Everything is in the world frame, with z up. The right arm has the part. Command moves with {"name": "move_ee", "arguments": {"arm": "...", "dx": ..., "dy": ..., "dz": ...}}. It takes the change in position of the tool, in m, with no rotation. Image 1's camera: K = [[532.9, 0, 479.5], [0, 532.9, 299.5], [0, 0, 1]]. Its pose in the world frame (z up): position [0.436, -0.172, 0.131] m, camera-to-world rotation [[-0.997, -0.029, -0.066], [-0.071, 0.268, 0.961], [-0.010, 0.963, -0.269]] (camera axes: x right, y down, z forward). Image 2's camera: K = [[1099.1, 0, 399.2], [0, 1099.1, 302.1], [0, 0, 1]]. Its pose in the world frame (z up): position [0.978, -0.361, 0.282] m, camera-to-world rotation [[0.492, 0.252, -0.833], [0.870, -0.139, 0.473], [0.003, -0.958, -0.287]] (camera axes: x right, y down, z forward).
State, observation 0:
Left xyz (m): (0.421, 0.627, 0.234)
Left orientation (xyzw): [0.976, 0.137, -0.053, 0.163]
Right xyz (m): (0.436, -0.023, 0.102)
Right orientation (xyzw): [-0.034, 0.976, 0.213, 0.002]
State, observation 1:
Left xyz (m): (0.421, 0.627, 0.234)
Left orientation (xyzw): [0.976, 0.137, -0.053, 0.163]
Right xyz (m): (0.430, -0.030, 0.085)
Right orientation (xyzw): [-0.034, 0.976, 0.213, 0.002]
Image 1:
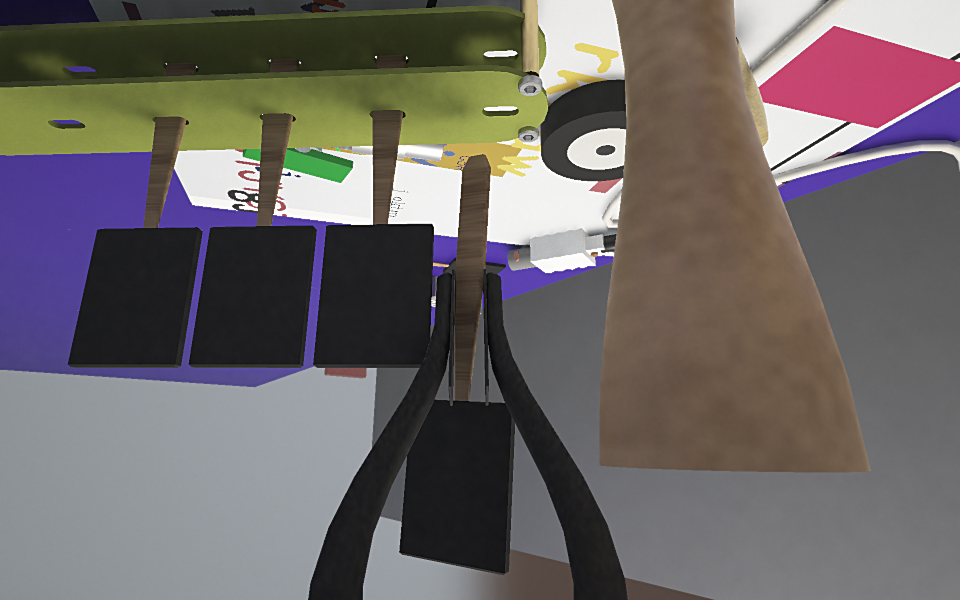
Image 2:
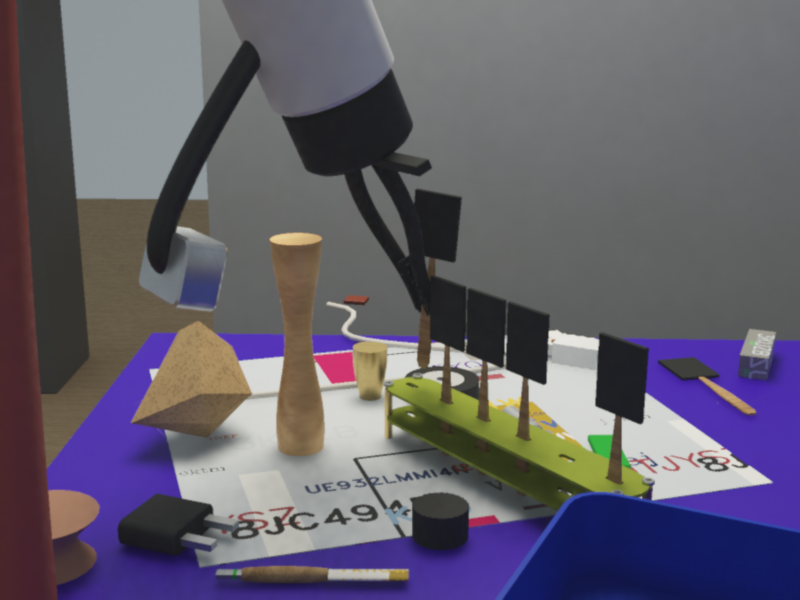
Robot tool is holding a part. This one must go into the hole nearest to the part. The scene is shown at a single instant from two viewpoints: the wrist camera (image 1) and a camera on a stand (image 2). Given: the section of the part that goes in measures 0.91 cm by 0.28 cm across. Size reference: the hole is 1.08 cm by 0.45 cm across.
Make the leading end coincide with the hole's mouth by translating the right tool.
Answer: {"name": "move_ee", "arguments": {"arm": "right", "dx": -0.006, "dy": -0.004, "dz": -0.013}}
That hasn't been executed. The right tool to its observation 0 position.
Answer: {"name": "move_ee", "arguments": {"arm": "right", "dx": 0.006, "dy": 0.007, "dz": 0.017}}
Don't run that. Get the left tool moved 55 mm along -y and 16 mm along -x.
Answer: {"name": "move_ee", "arguments": {"arm": "left", "dx": -0.016, "dy": -0.055, "dz": 0.000}}
